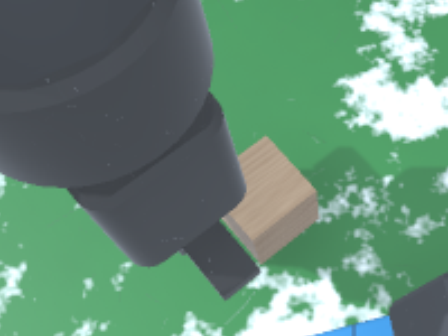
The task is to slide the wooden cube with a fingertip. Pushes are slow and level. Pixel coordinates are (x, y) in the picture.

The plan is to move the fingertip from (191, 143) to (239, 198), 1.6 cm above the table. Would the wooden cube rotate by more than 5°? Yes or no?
Yes
